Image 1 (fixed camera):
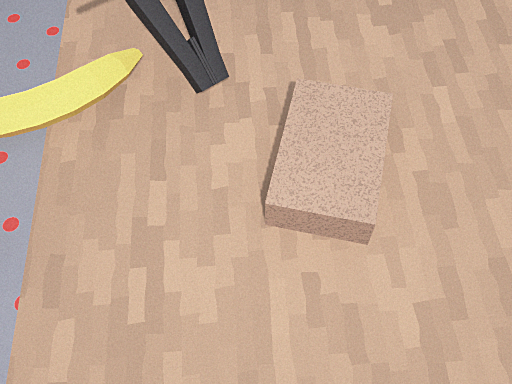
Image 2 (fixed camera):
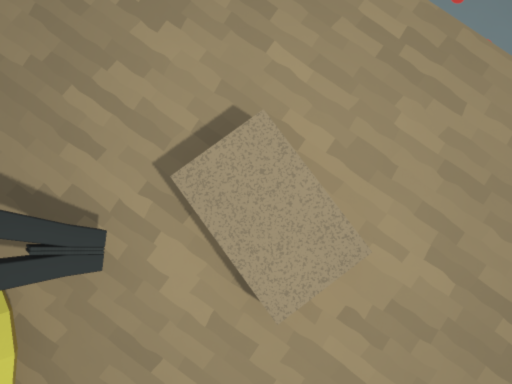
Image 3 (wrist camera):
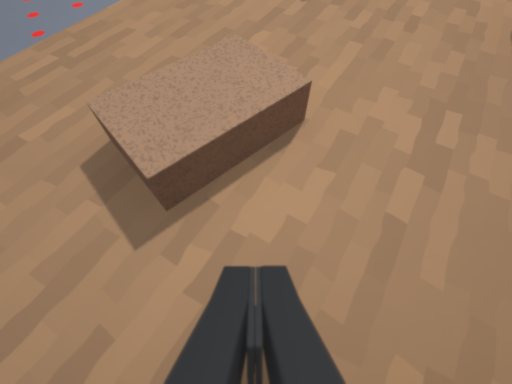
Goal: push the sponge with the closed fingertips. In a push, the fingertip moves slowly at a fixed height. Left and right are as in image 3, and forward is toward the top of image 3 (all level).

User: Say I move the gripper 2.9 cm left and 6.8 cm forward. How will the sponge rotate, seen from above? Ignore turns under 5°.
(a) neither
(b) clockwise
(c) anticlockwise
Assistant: b

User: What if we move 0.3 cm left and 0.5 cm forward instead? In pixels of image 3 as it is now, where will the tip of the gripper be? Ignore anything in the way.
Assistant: [245, 270]

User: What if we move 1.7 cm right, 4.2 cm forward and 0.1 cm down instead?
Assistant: [294, 188]
